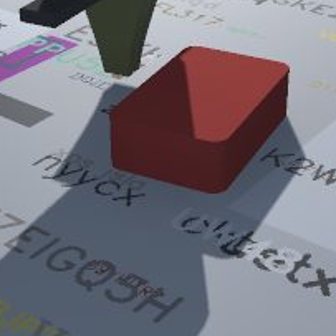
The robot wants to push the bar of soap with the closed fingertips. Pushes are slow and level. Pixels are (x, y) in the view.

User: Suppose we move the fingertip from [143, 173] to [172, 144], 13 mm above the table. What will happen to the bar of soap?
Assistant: It slides along with almost no turn.
